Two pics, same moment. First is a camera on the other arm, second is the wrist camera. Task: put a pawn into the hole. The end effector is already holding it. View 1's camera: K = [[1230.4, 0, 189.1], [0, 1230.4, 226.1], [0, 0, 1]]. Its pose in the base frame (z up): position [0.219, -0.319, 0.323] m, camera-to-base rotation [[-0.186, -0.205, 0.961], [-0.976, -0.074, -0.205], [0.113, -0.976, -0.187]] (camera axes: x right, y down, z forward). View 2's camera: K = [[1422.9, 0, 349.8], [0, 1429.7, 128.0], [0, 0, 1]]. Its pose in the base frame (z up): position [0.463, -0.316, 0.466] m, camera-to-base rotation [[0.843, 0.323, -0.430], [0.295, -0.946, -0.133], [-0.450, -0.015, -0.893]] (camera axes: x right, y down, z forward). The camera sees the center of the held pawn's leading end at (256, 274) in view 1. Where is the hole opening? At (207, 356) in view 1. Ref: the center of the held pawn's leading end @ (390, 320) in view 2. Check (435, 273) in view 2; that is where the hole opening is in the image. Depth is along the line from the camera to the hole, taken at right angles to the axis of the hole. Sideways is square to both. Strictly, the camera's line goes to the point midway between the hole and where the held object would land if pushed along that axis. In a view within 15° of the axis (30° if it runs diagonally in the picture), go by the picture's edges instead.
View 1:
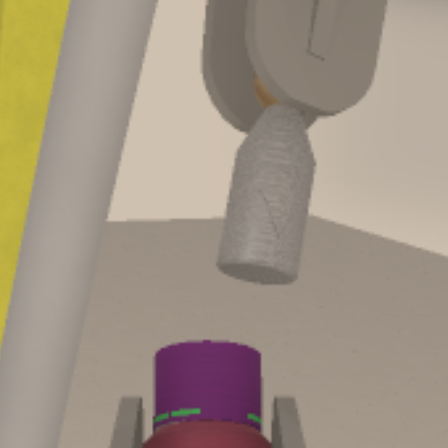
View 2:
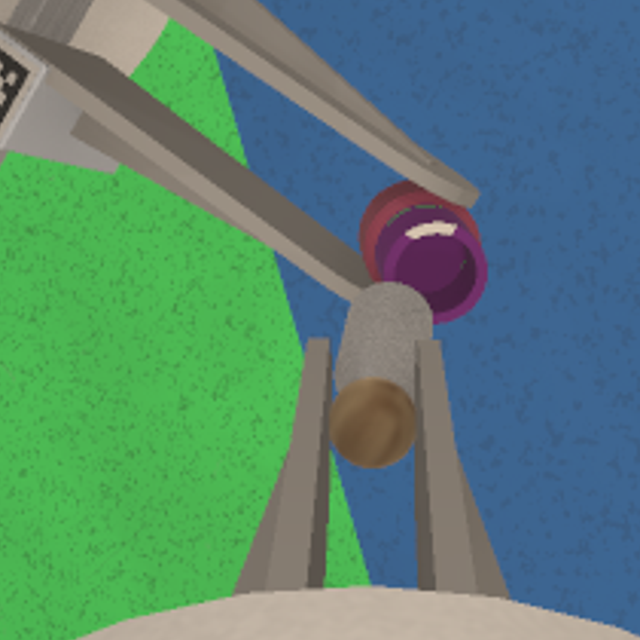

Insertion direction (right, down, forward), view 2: [-0.10, -0.19, 0.98]
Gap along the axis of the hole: 11.0 mm
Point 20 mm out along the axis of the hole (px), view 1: (208, 231)
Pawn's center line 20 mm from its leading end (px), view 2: (379, 383)
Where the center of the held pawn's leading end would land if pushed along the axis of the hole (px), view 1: (257, 346)
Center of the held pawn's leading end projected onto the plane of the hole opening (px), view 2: (381, 297)
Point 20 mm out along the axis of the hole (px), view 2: (458, 316)

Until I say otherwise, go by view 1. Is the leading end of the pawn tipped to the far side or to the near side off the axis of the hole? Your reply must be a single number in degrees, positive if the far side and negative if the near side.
6.9

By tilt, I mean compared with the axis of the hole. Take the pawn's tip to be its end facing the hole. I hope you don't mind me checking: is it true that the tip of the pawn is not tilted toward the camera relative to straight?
Yes

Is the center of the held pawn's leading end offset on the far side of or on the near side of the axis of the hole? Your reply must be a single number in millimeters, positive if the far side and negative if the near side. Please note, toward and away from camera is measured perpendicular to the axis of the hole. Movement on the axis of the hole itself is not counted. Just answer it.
-5.2

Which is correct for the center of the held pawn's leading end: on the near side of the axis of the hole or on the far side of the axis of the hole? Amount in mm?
5.2 mm to the near side

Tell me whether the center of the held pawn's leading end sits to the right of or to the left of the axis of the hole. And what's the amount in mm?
7.2 mm right

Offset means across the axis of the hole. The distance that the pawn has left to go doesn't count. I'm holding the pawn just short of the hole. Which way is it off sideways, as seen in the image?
Right.
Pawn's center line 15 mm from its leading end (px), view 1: (272, 178)
